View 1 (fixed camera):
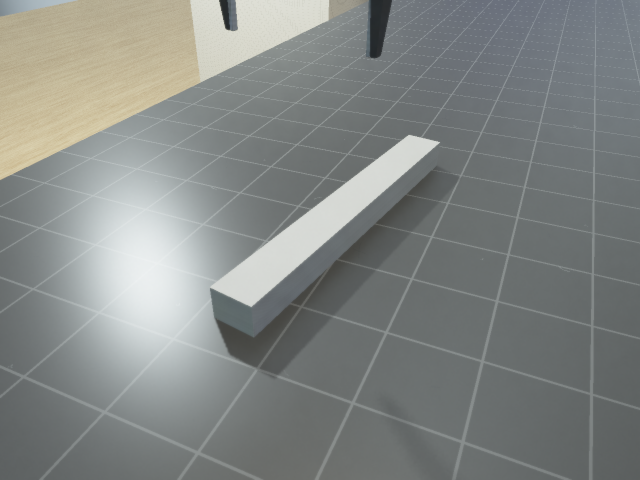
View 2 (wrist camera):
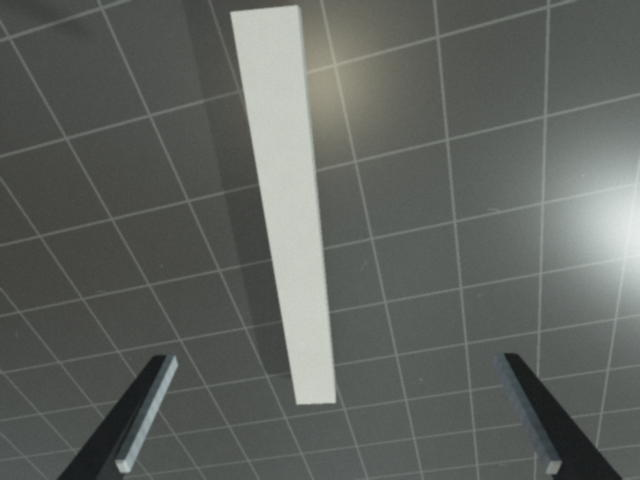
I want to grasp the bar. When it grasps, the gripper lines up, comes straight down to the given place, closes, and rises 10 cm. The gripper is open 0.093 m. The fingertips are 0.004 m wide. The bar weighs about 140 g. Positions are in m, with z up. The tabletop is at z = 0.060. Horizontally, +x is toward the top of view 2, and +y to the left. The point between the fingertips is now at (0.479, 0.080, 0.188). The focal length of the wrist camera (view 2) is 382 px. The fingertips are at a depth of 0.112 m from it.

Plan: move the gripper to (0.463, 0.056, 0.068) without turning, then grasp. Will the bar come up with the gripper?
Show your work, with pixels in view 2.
Open fingertips: (291, 227) and (449, 225)
Their height above the table: 0.008 m
Way in: a finger hits the bar at (286, 241).
Answer: No.

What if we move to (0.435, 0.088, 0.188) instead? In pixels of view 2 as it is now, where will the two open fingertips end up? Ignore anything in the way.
(176, 449) and (441, 449)

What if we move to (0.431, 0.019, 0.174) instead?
(368, 424) and (612, 424)
